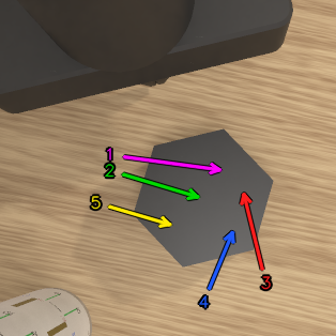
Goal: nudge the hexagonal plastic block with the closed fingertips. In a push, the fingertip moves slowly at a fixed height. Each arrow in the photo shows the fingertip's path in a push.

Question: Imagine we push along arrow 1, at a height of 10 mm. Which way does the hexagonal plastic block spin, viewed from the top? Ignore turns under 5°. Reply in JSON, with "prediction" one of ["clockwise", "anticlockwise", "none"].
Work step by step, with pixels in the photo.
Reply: The push goes from (124, 157) to (219, 169).
In the photo, it goes mostly right.
The center of mass is at (204, 199).
The push's line passes above the center of mass.
Pushing right, above the center of mass, turns it clockwise.
Answer: {"prediction": "clockwise"}
